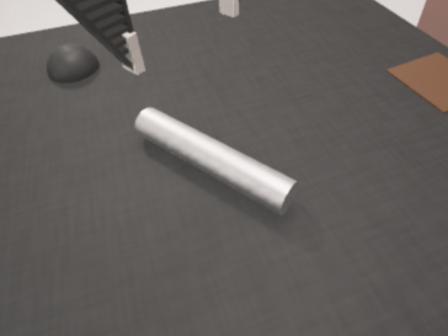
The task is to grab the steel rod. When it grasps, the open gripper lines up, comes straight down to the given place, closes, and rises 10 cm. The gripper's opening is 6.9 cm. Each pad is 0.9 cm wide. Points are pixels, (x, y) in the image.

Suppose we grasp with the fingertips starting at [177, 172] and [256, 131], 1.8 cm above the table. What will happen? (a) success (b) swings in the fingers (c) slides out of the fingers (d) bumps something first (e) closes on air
c
